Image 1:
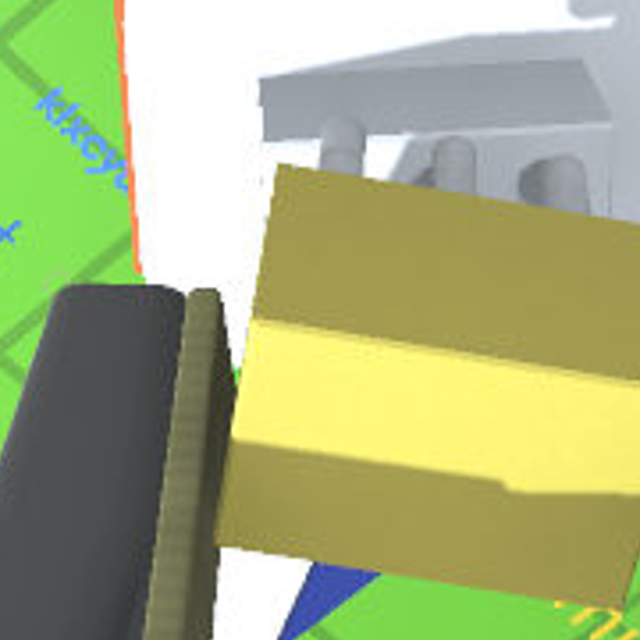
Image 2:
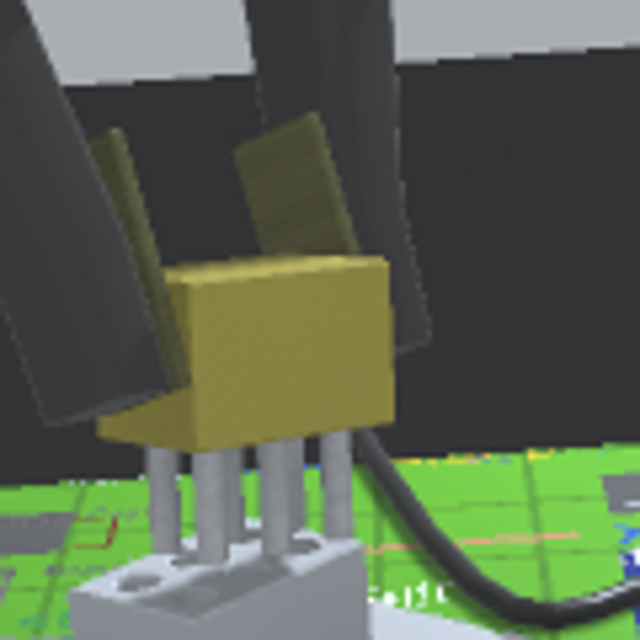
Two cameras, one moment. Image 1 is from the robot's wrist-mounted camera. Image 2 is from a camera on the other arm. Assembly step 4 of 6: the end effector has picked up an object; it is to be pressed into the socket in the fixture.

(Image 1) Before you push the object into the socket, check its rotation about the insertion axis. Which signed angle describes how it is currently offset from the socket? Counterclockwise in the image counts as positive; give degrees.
-11°
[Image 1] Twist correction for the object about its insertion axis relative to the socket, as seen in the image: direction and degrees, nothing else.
counterclockwise 11°
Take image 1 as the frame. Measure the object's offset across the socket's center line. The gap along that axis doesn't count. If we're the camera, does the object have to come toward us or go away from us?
away from us
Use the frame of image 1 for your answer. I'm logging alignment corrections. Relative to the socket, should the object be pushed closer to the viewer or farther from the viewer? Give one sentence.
It should be pushed farther from the viewer.
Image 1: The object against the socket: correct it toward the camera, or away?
away
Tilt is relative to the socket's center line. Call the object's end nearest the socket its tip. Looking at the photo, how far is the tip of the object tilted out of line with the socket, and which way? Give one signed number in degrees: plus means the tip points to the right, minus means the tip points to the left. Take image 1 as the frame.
9°
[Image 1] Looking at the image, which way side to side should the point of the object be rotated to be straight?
Left
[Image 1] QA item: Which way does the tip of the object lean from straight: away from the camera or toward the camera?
The tip leans 2° toward the camera.
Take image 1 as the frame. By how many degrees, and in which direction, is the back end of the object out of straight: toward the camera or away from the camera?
2°, away from the camera
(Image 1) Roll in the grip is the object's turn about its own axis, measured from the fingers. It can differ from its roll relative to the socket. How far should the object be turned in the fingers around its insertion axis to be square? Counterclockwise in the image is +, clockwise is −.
11°
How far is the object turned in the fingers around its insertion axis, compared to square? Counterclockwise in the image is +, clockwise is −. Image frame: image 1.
-11°
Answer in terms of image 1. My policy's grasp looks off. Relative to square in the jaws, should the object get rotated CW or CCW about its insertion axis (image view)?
CCW
